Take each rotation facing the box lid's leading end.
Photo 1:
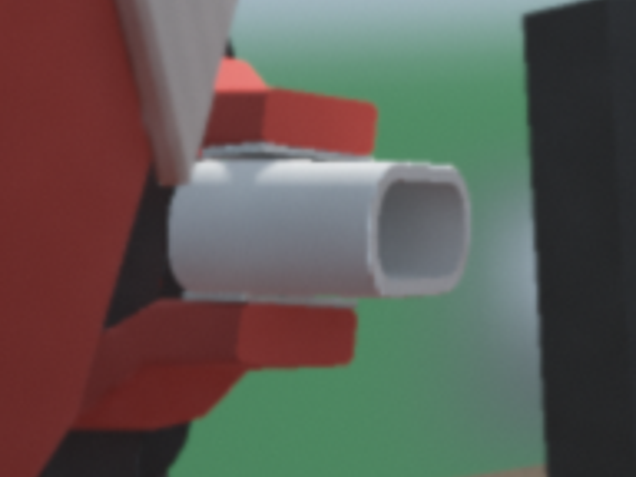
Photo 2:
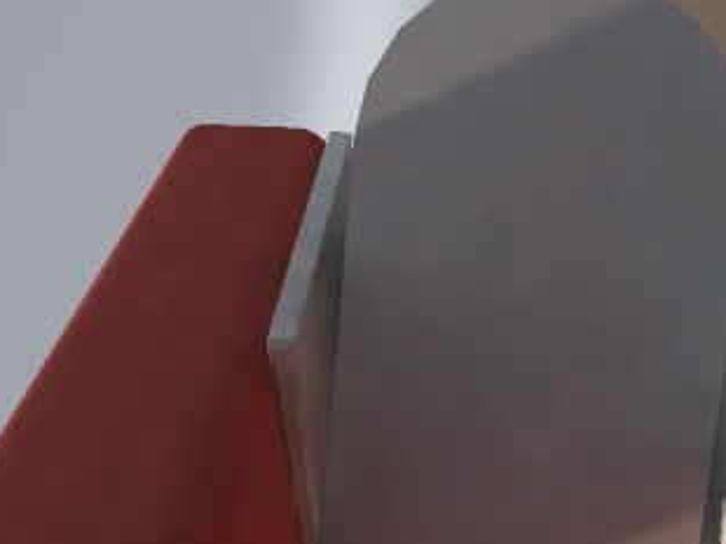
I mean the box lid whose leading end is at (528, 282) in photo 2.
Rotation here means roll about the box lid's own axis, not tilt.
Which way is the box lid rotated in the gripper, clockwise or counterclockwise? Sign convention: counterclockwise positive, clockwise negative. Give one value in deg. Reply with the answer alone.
4.3

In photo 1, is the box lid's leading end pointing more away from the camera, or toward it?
Toward

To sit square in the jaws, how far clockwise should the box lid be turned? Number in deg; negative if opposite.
4.3
